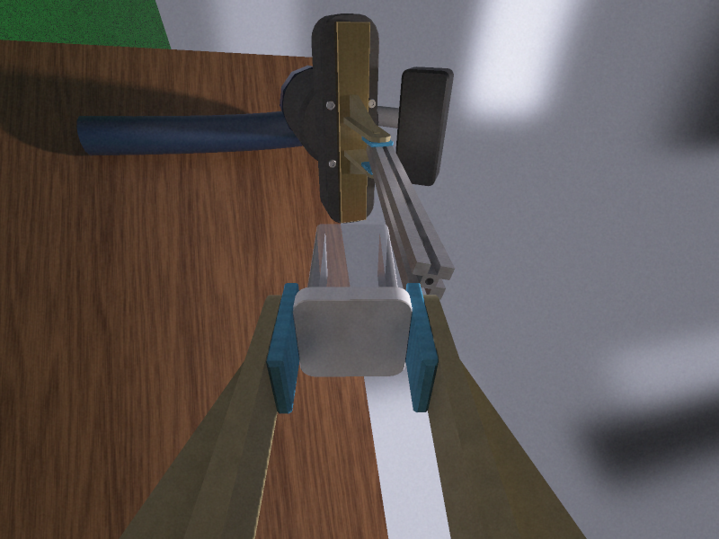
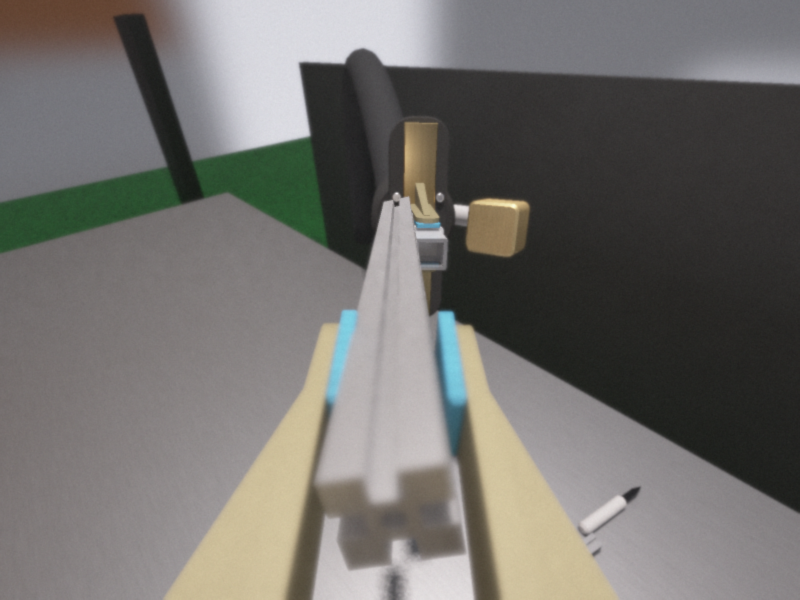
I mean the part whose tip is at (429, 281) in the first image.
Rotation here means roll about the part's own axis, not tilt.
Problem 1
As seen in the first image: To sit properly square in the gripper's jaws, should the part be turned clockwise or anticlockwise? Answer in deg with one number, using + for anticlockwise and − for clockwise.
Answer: 13
